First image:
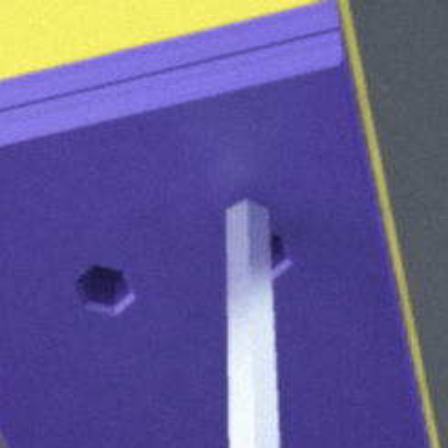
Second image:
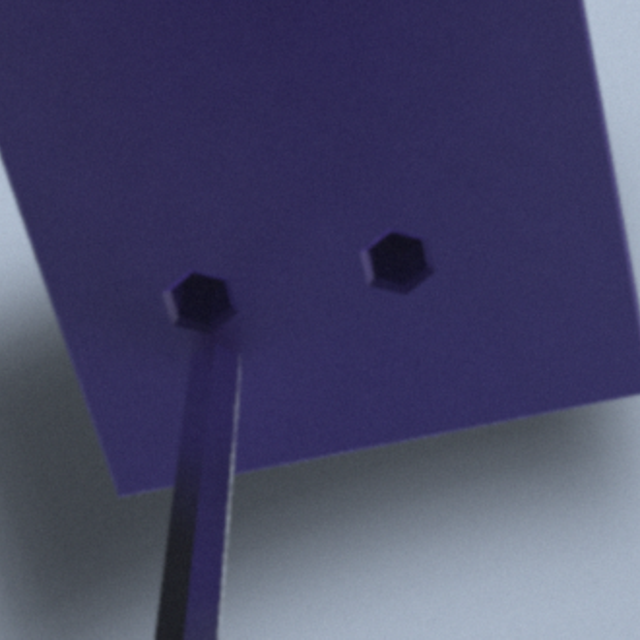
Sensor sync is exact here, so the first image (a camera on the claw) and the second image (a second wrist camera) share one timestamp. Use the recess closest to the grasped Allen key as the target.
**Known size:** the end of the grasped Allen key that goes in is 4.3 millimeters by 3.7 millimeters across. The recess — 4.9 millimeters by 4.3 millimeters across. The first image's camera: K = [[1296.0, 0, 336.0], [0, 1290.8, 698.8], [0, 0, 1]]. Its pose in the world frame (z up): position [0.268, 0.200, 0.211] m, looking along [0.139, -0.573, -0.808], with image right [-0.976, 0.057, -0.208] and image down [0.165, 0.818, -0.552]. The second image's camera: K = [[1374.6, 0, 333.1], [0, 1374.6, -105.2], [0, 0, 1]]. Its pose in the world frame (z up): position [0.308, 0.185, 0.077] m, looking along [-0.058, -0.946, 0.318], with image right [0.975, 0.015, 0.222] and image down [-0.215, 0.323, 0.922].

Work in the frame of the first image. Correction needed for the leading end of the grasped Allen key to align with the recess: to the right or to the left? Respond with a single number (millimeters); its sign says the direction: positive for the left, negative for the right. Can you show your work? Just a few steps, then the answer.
Tip at [247, 218], recess at [261, 256]
Gap along the axis ≈ 1.1 mm
Pushed straight in, it lands at [247, 210]
Its miss has a component of 12.7 px to the left
Scale that way ≈ 10.82 px/mm
Offset = 12.7 / 10.82 = 1.2 mm
Answer: -1.2
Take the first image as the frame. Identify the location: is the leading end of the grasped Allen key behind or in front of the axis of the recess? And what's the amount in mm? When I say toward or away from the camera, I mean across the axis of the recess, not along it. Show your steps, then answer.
The first image: tip at [247, 218], recess at [261, 256]
The second image: tip at [215, 364], recess at [200, 302]
Let g be the gap along the axis, d the offset away from the first image's camera, and s the offset to the right in the first image
s ≈ -1.2 mm
In the first image it looks -3.3 mm out along the axis: 0.59 g + 0.81 d + 0.01 s = -3.3
In the second image it looks 4.5 mm out along the axis: 0.58 g - 0.81 d + 0.1 s = 4.5
Solving: g = 1.1 mm, d = -4.9 mm
Answer: 4.9 mm in front
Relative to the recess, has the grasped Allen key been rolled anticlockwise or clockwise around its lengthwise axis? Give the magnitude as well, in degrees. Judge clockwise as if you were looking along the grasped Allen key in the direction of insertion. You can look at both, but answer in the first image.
14° clockwise
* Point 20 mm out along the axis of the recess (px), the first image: [267, 401]
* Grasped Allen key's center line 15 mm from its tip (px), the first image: [250, 326]
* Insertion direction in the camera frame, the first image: [-0.06, -0.82, 0.57]
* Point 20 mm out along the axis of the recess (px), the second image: [176, 494]
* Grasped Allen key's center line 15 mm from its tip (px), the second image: [201, 509]
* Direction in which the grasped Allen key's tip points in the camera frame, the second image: [-0.01, -0.32, 0.95]
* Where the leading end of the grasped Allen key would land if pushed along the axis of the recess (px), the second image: [216, 355]
